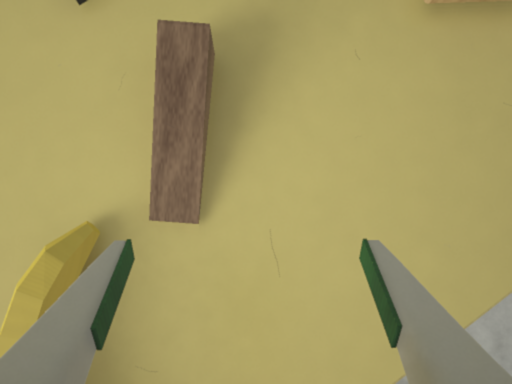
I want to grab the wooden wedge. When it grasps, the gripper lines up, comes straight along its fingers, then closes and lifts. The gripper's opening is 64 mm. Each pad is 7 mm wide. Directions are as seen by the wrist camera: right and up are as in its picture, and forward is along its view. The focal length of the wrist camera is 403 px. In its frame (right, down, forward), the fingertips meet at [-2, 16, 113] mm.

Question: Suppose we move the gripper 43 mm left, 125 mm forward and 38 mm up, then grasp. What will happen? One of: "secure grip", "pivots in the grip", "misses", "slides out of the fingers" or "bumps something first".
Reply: secure grip
